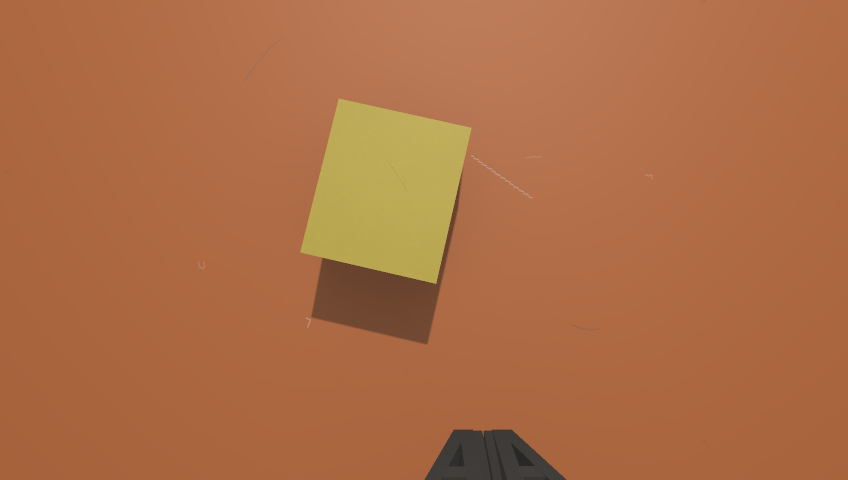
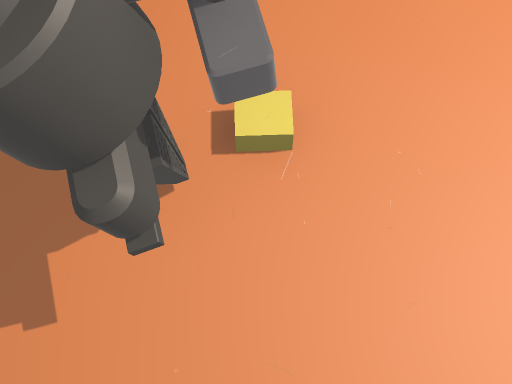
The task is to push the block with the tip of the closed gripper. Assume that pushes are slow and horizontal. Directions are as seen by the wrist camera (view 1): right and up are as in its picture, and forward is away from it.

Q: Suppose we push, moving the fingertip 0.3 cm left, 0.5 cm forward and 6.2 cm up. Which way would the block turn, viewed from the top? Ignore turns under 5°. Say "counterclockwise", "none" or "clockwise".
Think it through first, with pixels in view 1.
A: The push goes from (482, 445) to (464, 135).
In view 1, it goes mostly up.
The center of mass is at (390, 198).
The push's line passes right of the center of mass.
Pushing up, right of the center of mass, turns it counterclockwise.
Answer: counterclockwise

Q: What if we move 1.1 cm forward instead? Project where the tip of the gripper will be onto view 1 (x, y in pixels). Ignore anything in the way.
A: (476, 424)

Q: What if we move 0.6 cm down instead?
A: (482, 477)
